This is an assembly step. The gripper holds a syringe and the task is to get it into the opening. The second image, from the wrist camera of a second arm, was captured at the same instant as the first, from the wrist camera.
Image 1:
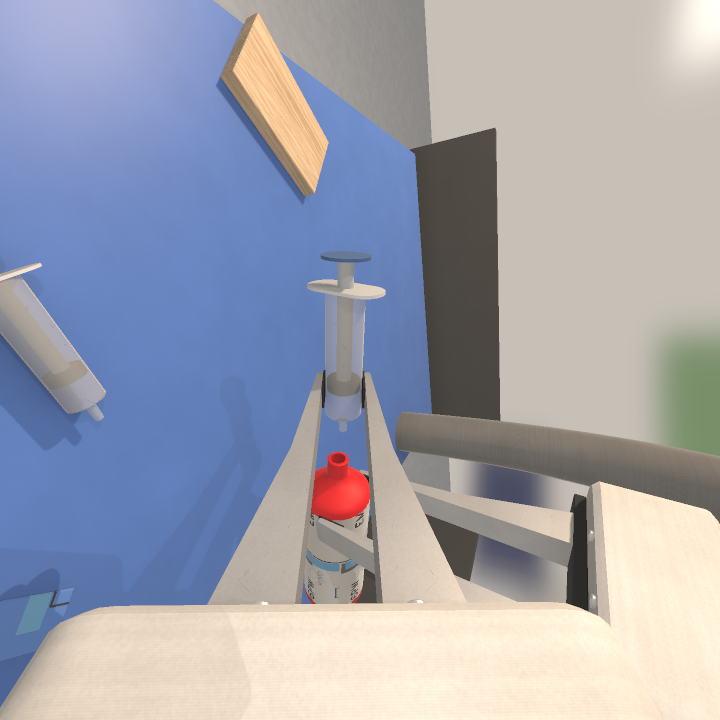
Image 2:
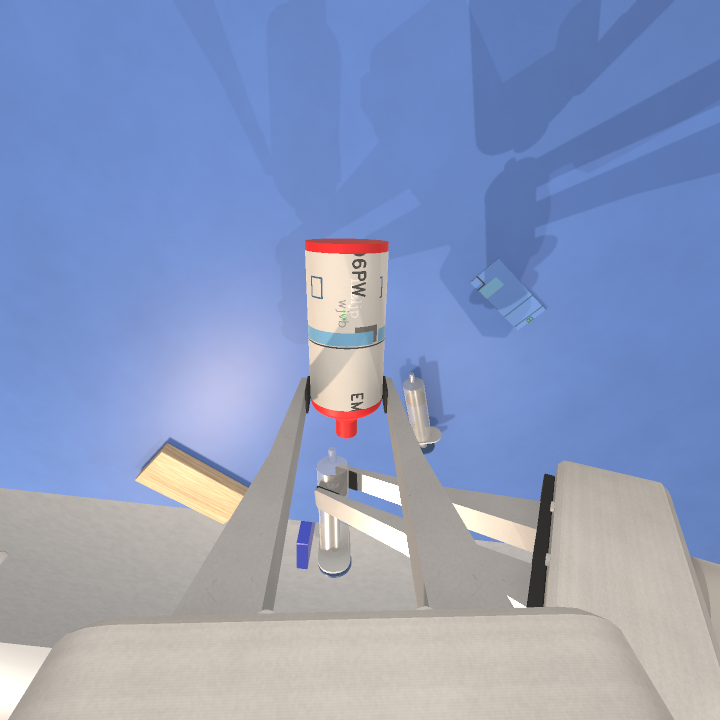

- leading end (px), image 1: (342, 429)
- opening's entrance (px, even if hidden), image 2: (346, 433)
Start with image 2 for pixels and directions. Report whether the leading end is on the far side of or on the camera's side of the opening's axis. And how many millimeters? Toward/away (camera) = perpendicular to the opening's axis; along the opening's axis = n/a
far side, 3.0 mm
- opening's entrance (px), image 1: (338, 458)
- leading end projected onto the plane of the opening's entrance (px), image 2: (331, 430)
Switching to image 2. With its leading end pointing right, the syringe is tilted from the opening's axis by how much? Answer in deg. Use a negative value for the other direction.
0
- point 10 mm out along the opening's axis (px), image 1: (338, 444)
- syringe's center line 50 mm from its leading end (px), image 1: (344, 349)
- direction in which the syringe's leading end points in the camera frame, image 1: [-0.04, 0.91, 0.41]
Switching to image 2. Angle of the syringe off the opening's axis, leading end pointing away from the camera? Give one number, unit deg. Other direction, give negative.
-1
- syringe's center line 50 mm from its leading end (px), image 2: (333, 511)
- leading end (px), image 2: (332, 449)
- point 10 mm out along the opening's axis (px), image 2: (346, 447)
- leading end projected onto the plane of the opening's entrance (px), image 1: (342, 448)
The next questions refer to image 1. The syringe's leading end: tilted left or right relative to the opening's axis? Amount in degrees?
right, 1°
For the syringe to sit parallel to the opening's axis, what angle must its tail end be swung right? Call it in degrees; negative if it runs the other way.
1
